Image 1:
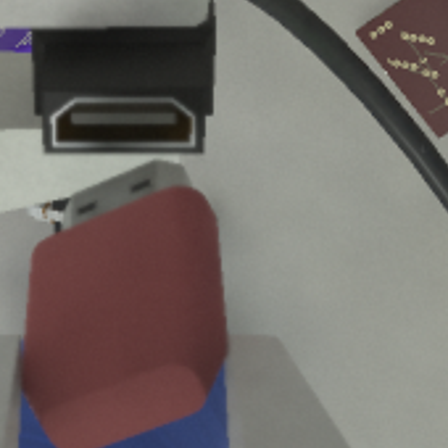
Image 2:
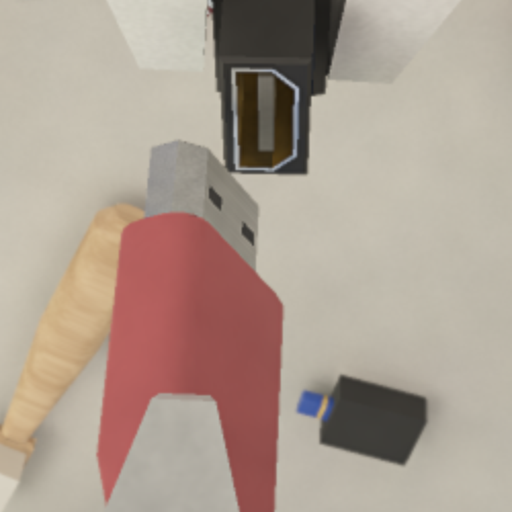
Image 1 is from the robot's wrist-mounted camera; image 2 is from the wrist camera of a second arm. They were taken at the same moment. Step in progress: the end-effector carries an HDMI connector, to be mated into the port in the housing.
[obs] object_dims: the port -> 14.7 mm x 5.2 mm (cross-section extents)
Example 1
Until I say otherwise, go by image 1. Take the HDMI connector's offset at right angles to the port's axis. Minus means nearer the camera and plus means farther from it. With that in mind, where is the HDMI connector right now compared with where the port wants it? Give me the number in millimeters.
+4.5 mm
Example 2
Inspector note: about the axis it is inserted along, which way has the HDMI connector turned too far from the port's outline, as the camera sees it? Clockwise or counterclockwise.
counterclockwise
